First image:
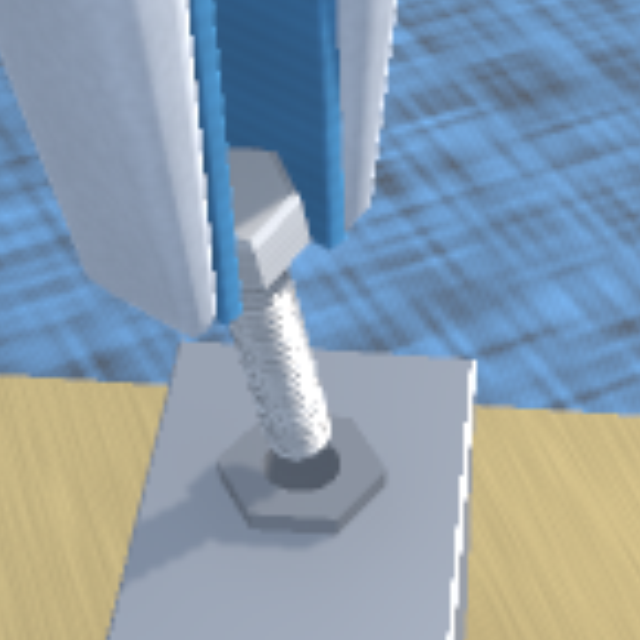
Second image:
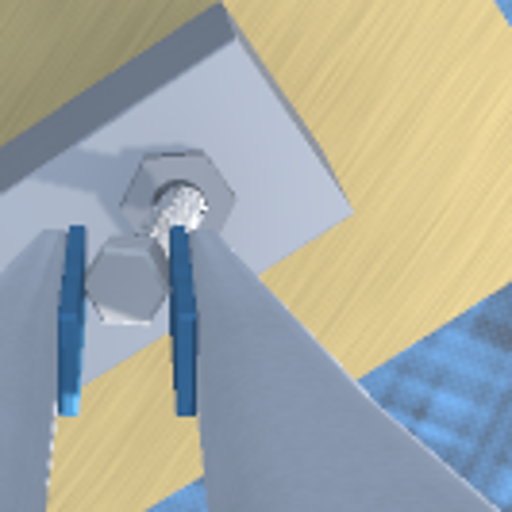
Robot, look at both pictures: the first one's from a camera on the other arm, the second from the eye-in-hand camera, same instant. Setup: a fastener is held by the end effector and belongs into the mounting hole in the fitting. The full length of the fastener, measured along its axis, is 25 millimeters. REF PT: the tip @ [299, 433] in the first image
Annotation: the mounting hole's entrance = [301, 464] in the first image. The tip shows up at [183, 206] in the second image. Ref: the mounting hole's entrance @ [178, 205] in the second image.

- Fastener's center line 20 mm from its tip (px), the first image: [244, 249]
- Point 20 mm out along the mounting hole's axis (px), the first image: [285, 234]
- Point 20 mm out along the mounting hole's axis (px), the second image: [184, 257]
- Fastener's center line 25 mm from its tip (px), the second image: [123, 288]
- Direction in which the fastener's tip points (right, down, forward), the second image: [0.27, -0.29, 0.92]
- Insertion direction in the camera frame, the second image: [0.02, -0.24, 0.97]
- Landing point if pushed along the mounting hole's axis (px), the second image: [183, 200]
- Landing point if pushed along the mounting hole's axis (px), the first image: [300, 457]

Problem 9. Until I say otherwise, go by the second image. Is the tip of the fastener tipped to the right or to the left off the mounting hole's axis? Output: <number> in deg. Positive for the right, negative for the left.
15.3

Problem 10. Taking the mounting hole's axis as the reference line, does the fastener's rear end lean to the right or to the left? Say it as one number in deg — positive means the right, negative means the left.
-15.3

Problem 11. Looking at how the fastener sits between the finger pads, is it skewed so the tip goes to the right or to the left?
Right

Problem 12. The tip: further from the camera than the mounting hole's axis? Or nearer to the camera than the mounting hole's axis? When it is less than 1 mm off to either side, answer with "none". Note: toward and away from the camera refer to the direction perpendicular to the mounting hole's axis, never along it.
none

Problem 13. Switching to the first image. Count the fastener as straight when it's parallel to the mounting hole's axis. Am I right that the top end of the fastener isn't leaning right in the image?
Yes
